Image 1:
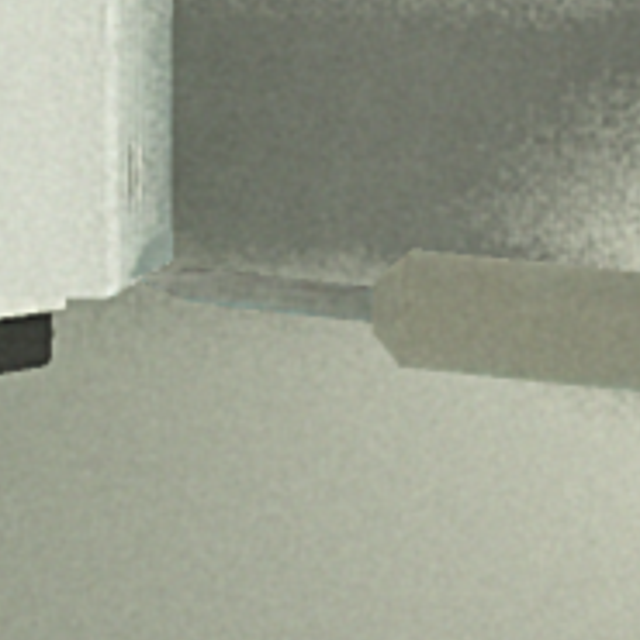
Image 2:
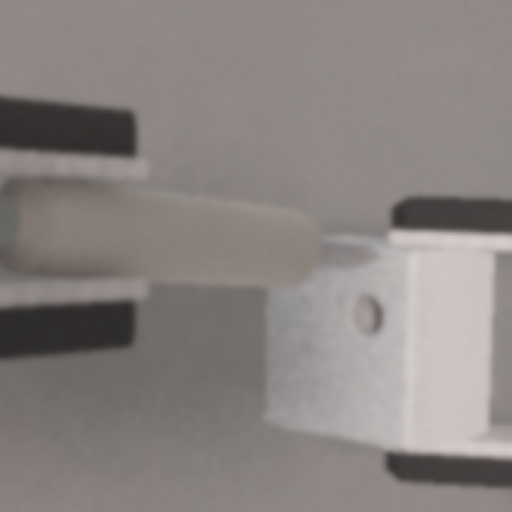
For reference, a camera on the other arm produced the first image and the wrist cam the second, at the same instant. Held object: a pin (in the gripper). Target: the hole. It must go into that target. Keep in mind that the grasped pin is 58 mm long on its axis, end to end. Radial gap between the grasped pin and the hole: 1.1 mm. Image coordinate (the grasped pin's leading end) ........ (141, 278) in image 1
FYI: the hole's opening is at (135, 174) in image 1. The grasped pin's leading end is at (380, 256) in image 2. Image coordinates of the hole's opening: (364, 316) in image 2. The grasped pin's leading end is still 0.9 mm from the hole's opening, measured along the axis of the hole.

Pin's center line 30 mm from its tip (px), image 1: (581, 326)
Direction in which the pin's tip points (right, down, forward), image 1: [-0.99, -0.09, 0.10]
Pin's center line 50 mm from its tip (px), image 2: (71, 228)
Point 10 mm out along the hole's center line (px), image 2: (306, 322)
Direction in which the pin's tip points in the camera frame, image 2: [0.41, 0.06, 0.91]
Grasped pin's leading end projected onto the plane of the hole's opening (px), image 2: (385, 256)
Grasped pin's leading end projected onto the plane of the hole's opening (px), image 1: (129, 278)
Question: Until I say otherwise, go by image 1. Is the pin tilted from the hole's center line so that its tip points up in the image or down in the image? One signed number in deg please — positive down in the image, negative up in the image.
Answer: -6
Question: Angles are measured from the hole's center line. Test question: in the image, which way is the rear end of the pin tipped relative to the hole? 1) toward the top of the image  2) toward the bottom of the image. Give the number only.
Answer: 2
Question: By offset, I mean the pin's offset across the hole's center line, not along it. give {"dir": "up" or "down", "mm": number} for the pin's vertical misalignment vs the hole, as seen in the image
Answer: {"dir": "down", "mm": 7.3}
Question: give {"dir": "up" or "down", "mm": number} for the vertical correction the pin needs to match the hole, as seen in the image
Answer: {"dir": "up", "mm": 7.3}
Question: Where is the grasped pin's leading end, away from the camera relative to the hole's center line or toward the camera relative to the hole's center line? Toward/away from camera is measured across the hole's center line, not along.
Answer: Toward
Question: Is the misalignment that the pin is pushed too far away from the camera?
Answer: No
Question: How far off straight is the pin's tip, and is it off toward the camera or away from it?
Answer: 8°, away from the camera
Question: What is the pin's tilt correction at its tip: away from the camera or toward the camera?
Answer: The tip needs 8° toward the camera.
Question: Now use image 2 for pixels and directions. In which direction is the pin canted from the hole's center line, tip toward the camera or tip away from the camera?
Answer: Away
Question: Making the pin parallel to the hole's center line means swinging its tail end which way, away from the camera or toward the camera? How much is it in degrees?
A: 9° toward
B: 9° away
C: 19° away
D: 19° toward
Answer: B
